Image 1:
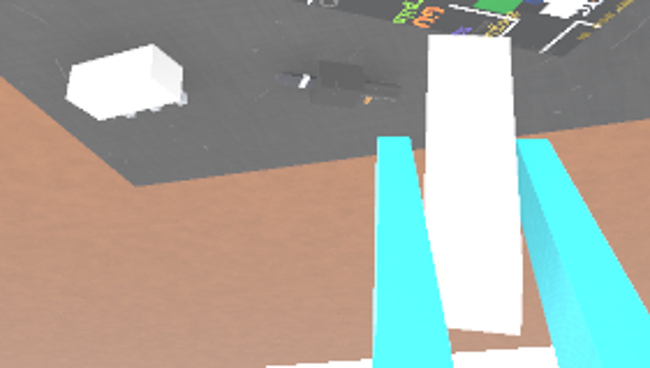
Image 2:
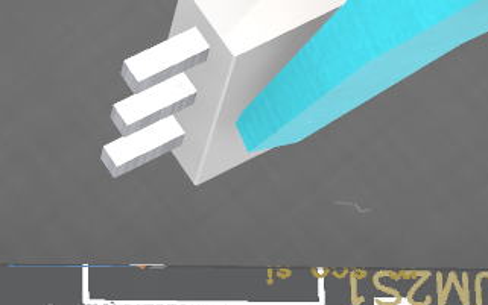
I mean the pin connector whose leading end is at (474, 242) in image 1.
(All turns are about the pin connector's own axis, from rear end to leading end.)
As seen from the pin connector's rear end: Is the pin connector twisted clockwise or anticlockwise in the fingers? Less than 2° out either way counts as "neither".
Clockwise

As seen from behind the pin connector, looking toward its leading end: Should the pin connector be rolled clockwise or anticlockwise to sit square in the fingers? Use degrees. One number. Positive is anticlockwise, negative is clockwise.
8

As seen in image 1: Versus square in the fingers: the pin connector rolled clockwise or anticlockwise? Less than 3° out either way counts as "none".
Clockwise

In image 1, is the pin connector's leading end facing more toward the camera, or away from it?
Away

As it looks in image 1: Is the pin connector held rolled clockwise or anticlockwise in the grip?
Clockwise
